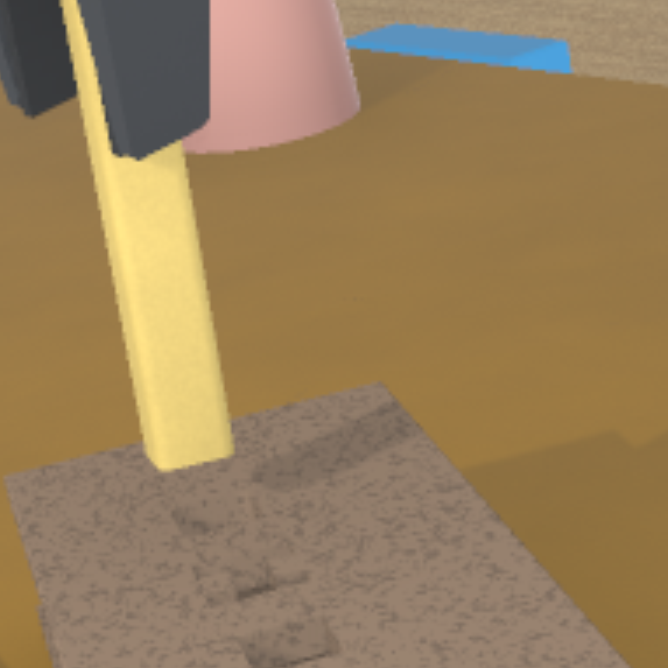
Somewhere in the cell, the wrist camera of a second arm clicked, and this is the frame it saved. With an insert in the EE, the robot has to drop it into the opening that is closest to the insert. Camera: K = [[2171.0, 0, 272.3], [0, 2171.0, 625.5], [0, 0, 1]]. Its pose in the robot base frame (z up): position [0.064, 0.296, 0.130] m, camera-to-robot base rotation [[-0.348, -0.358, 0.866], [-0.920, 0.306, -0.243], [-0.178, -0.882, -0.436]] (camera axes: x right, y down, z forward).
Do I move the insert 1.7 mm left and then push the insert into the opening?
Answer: No. That move goes the wrong way. Swing the insert's back end 3.2° to the near side, pivoting on its leading end. Roll it 3.2° clockwise, as seen from its back end. Shift the insert 1.7 mm right. Then guide it straight in.
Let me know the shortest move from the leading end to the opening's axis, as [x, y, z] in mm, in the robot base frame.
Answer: [-0.4, -1.6, 0.0]
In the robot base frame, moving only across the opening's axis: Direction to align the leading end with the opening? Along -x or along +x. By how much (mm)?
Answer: -x, 0.4 mm
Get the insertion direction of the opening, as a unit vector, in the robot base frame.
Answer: [0.00, 0.00, -1.00]
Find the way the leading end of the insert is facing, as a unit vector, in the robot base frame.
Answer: [-0.05, 0.04, -1.00]
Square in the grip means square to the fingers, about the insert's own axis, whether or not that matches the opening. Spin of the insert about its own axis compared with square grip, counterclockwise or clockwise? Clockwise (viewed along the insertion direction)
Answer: Clockwise
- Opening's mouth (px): [216, 512]
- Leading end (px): [190, 452]
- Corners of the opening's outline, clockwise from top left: [168, 508], [248, 488], [266, 517], [183, 538]
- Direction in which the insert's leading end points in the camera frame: [0.15, 0.91, 0.39]
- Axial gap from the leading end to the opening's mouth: 8.6 mm
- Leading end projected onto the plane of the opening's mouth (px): [203, 515]
